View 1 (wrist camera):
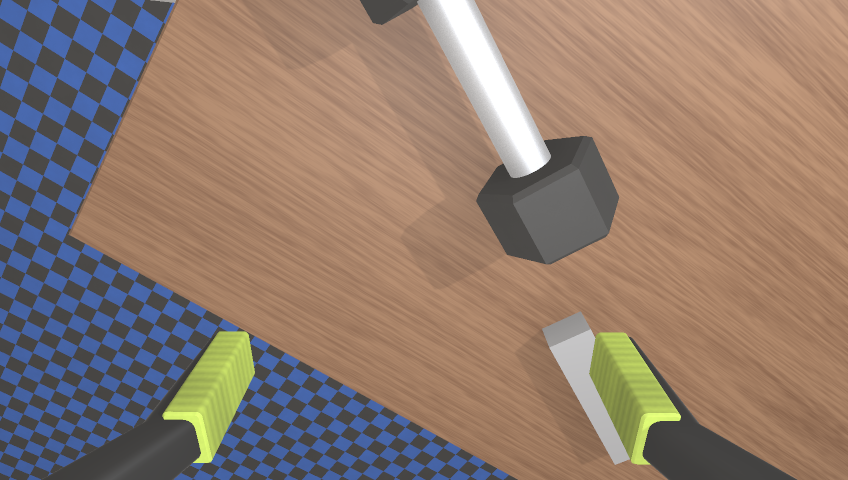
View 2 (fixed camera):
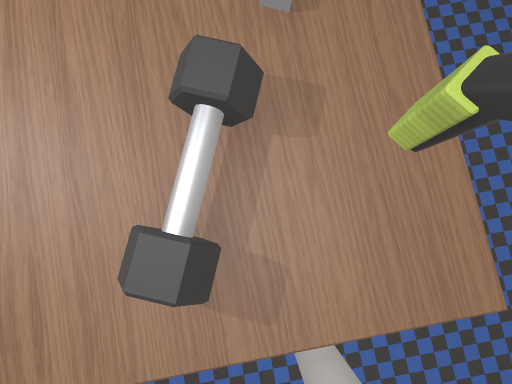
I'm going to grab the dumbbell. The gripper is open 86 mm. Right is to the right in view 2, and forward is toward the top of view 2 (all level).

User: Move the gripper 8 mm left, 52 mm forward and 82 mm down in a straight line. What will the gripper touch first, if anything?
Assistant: Nothing
